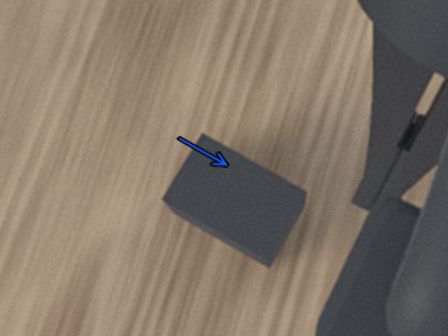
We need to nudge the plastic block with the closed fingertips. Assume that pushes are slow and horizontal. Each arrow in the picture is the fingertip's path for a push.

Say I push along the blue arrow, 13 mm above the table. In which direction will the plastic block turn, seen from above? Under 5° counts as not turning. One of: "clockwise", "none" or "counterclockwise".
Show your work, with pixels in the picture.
The push goes from (179, 138) to (225, 164).
In the picture, it goes mostly right.
The center of mass is at (237, 203). Projected to the push's height, it's at (238, 207).
The push's line passes above the center of mass.
Pushing right, above the center of mass, turns it clockwise.
Answer: clockwise
